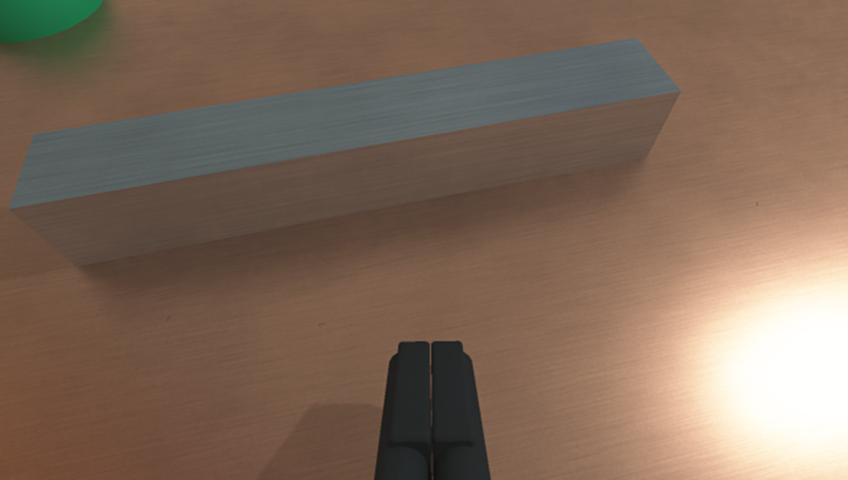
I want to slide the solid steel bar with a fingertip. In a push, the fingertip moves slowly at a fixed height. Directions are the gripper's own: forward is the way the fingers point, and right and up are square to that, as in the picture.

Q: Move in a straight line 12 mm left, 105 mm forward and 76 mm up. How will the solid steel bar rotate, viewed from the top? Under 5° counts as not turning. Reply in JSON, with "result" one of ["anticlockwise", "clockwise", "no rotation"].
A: {"result": "anticlockwise"}
